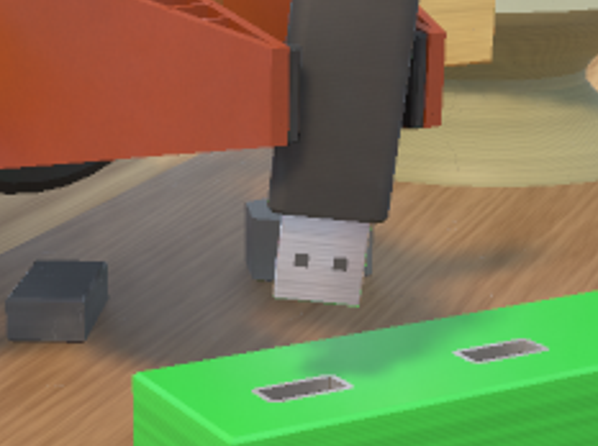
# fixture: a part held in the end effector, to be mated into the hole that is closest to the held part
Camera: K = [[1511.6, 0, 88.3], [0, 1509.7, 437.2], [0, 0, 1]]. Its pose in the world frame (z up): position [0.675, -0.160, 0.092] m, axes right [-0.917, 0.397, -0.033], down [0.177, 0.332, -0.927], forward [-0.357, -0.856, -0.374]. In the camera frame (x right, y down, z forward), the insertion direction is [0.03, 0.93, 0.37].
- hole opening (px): (302, 388)
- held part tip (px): (315, 299)
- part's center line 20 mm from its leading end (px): (334, 155)
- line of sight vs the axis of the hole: 70°
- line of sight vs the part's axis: 78°
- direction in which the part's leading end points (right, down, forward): [-0.08, 0.94, 0.32]
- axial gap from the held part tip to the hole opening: 14.2 mm
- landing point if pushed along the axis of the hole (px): (313, 394)
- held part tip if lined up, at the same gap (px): (304, 294)

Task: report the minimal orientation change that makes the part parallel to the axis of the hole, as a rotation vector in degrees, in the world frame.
[-1, 7, 0]

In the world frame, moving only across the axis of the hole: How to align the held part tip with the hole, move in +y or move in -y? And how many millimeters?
2.7 mm -y

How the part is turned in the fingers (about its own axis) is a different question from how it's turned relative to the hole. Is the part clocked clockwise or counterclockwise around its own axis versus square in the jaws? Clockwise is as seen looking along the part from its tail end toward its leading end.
clockwise

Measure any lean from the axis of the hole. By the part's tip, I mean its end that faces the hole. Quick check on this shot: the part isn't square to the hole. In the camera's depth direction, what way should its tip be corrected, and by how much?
Away from the camera, 4°

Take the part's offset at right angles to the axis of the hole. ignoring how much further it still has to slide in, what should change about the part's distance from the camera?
make it farther

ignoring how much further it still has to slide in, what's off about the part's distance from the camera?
it's too close

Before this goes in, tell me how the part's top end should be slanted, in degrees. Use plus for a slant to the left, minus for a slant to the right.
+6°

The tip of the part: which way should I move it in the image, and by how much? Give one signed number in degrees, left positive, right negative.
-6°

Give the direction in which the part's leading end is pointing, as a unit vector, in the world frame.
[0.13, 0.01, -0.99]

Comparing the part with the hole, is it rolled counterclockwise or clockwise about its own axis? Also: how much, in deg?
31° clockwise

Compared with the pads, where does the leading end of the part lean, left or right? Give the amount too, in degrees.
7° left

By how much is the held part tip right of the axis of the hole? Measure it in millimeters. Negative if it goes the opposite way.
+1.5

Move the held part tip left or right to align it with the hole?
left
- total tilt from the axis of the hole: 7°
